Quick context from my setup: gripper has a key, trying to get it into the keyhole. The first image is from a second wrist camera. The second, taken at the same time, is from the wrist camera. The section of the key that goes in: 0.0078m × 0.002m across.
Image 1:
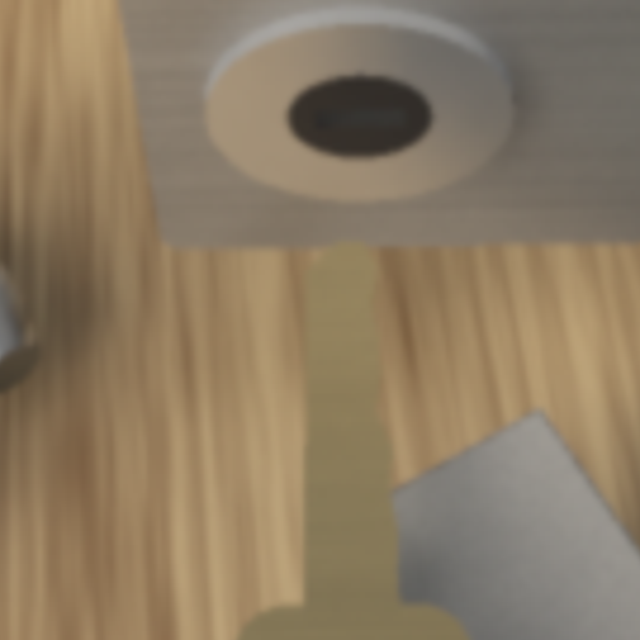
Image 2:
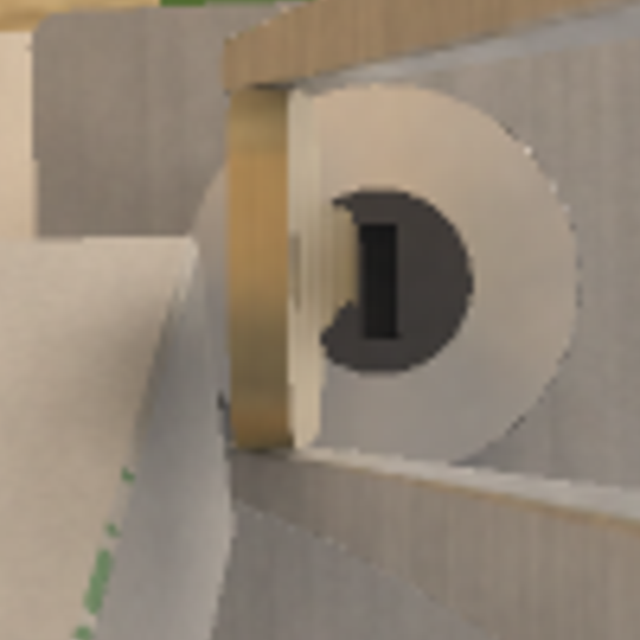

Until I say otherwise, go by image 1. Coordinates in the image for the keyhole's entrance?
(359, 117)
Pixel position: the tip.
(350, 247)
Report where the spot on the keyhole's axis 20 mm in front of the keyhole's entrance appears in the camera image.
(361, 305)
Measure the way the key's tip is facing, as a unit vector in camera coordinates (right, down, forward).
[-0.01, -0.75, 0.66]
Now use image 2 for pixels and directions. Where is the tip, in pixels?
(342, 269)
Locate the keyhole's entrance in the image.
(379, 281)
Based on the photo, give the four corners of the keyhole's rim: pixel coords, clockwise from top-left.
(359, 224), (395, 223), (398, 338), (362, 339)
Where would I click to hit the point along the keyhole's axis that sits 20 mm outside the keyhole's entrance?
(347, 283)
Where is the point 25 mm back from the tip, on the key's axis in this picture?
(308, 269)
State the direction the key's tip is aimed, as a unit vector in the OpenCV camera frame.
[0.14, -0.02, 0.99]
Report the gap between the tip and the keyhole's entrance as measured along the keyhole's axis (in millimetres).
13.4
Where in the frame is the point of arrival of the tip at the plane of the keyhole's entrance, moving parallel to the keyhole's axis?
(363, 269)
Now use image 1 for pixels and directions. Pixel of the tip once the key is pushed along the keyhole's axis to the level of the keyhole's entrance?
(349, 124)
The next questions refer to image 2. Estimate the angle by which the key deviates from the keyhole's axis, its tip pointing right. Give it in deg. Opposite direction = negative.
-2
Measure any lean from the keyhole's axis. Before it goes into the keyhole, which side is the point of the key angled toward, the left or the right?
It's angled toward the left.
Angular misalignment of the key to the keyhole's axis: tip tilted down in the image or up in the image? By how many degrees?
0°
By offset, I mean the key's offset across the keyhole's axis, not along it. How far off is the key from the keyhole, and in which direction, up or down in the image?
0.9 mm up
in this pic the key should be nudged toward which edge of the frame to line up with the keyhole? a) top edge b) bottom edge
b
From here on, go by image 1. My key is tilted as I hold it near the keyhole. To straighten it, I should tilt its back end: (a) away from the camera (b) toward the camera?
a
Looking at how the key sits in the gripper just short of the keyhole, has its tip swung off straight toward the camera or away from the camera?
Its tip has swung 2° away from the camera.
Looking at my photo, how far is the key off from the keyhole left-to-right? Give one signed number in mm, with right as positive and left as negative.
-0.9 mm
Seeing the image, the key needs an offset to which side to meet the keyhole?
The right
